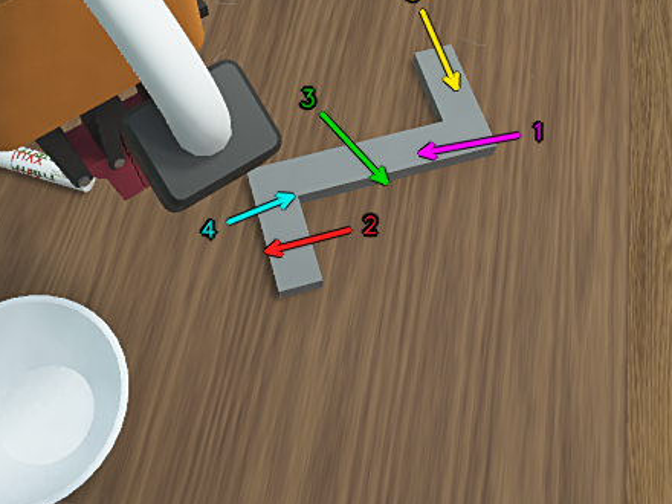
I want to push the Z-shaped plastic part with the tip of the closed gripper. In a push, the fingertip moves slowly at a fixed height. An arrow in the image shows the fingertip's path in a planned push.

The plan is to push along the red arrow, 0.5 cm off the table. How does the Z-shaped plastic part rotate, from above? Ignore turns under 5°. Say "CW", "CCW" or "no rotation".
CW
